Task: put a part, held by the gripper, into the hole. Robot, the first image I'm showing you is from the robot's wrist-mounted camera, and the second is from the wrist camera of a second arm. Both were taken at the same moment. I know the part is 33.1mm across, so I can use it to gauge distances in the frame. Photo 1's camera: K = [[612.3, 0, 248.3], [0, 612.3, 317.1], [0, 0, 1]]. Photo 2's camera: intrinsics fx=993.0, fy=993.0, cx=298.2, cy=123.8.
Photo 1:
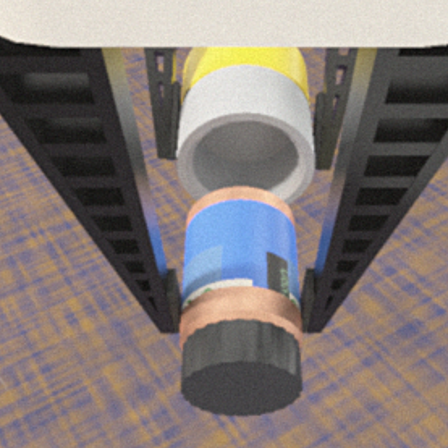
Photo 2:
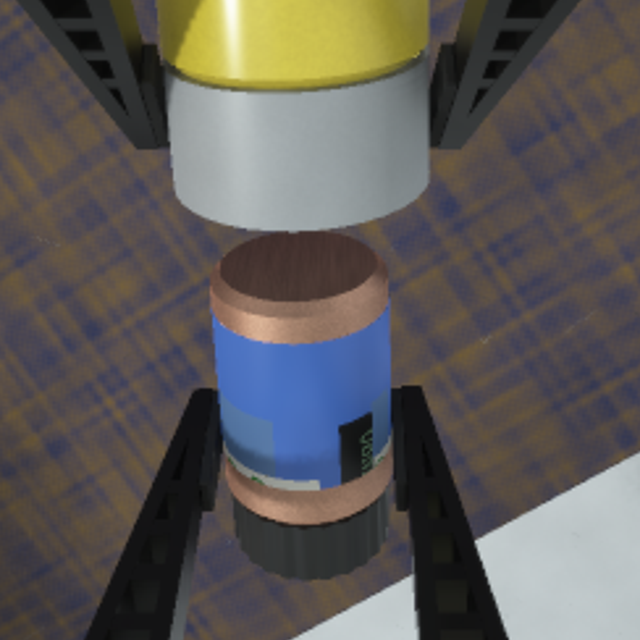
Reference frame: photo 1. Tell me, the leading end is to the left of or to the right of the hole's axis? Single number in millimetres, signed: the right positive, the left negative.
-2

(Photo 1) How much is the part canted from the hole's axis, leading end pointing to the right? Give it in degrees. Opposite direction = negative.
0

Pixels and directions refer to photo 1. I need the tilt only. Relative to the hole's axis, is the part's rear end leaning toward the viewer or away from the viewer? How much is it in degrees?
1 degree toward

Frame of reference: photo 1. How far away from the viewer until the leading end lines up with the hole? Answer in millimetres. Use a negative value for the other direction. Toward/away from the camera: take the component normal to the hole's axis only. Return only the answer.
-3

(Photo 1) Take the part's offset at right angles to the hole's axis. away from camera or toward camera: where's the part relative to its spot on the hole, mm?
away from camera, 3 mm

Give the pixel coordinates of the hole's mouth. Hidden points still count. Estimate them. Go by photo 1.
[245, 169]

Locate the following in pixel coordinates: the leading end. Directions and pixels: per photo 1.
[240, 221]

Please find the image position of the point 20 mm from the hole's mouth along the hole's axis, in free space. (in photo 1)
[246, 215]

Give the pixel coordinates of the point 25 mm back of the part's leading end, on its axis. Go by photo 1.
[240, 286]

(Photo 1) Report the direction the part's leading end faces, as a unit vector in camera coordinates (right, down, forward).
[-0.01, -0.83, 0.55]

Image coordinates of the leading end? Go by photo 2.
[298, 263]

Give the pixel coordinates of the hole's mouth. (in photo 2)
[301, 175]

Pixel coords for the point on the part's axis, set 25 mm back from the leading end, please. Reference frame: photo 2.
[304, 380]

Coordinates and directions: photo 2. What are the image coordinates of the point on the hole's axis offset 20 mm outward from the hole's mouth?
[306, 276]

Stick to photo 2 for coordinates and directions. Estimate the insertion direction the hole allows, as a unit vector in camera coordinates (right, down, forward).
[-0.05, -0.94, -0.34]

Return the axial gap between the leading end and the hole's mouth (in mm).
19

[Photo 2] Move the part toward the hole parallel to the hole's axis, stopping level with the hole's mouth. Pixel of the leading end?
[293, 167]

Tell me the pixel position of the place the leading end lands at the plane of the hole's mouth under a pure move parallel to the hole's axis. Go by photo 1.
[240, 176]

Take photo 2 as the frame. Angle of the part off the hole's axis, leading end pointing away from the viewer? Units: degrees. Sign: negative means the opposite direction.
1
